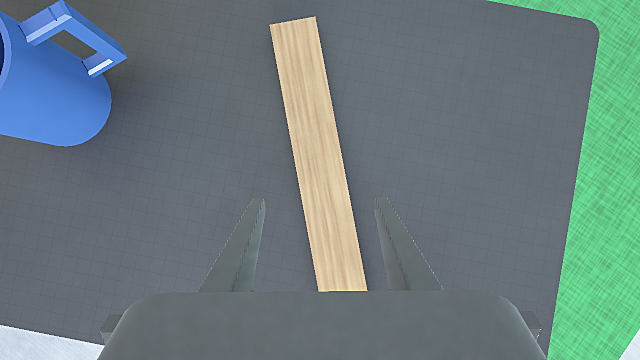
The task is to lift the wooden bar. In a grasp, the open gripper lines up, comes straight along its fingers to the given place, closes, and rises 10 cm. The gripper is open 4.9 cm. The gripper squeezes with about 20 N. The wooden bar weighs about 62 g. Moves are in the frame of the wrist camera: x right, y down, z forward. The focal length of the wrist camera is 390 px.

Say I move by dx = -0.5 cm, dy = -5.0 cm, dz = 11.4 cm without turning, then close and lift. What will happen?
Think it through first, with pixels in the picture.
Open fingertips: [279, 127] and [346, 126]
Their height above the table: 0.8 cm
Way in: clear.
The fingers overlap it by 0.8 cm from their tips.
Width at the pads: 3.6 cm
Once gripped, the pads press on it about 10° from head-on.
Weight: about 62 g
Center of mass: [320, 172]
The pads can hold that.
Answer: It's held firmly, and lifts cleanly.
